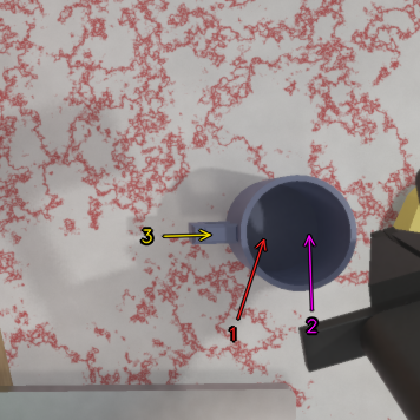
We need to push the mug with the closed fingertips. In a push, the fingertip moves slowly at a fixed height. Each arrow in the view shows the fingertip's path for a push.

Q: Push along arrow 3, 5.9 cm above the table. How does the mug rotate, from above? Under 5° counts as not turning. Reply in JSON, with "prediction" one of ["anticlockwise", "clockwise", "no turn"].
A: {"prediction": "no turn"}
